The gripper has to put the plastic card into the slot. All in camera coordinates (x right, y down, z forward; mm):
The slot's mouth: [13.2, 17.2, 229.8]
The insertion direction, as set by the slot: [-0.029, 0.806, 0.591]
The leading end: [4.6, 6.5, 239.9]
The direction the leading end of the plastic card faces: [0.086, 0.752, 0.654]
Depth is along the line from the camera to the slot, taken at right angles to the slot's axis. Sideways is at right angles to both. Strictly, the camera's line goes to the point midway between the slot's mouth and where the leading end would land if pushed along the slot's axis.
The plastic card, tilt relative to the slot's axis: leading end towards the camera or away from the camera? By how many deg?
away, 5 degrees
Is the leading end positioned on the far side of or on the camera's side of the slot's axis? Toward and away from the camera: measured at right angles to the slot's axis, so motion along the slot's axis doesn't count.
far side
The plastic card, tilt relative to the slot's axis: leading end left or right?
right
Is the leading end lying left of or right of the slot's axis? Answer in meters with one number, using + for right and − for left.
-0.0097
